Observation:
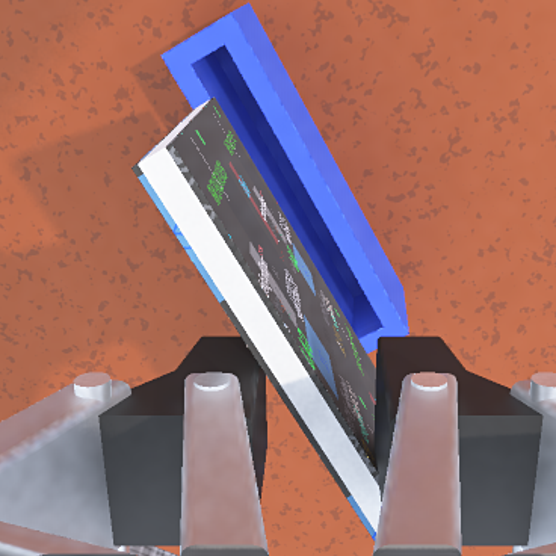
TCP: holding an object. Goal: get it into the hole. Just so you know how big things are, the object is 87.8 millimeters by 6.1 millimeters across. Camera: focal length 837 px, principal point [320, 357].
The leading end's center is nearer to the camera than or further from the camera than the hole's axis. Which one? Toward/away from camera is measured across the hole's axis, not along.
further
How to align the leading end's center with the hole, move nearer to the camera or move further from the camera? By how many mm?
5.0 mm nearer
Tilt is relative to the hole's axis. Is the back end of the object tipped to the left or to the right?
right
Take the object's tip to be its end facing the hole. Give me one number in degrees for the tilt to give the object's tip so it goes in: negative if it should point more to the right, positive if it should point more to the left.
-5°
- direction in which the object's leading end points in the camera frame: [-0.07, -0.35, 0.93]
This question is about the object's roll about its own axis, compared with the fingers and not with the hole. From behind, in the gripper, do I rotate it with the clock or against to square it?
with
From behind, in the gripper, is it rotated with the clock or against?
against
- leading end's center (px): [295, 256]
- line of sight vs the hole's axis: 17°
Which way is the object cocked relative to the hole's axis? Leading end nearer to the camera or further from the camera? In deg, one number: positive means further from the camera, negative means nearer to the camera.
7
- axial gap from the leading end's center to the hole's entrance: 27.8 mm
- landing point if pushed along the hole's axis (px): [302, 224]
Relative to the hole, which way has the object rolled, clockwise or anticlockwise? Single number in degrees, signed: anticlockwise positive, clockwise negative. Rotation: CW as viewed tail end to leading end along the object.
1
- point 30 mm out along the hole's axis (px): [285, 237]
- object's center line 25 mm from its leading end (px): [300, 282]
